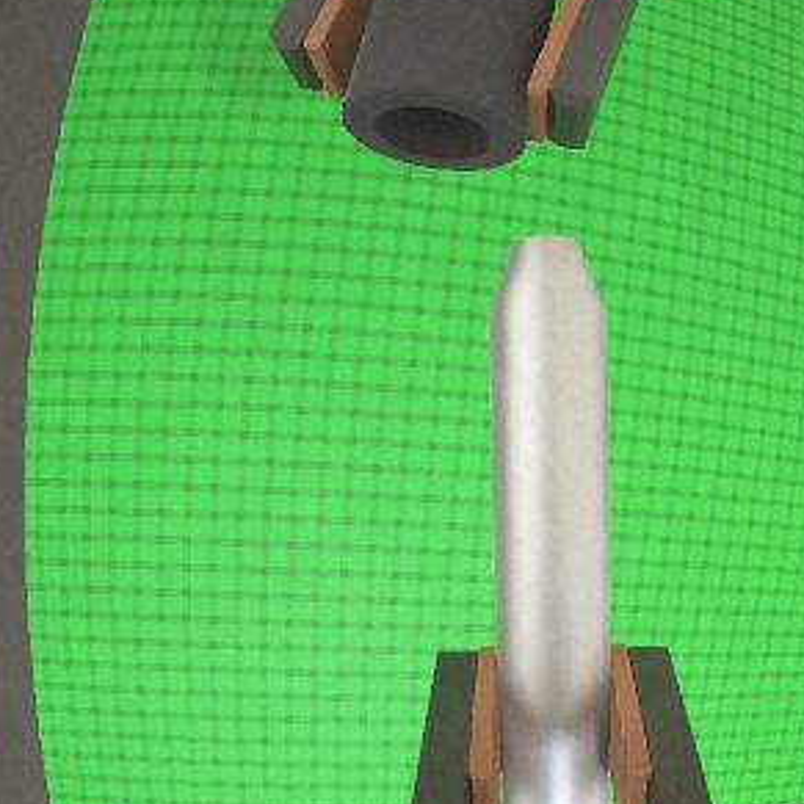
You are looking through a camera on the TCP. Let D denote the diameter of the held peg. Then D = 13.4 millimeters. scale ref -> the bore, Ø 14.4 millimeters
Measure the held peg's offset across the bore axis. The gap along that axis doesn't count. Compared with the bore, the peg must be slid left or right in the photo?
Left

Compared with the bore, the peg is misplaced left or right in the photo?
Right

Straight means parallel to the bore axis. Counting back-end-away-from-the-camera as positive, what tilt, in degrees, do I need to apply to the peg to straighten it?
-2 degrees

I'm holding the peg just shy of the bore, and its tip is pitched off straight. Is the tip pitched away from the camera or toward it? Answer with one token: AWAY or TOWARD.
TOWARD

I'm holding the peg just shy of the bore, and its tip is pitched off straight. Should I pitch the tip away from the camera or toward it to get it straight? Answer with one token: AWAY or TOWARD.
AWAY

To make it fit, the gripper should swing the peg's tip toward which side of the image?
Right

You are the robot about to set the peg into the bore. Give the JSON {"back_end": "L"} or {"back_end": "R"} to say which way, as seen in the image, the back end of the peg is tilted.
{"back_end": "R"}

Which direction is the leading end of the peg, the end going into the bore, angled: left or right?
left

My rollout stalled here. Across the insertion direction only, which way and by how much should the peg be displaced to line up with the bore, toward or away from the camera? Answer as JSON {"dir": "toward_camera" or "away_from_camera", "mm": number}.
{"dir": "away_from_camera", "mm": 2}

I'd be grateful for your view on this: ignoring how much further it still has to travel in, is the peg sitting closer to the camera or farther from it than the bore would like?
closer
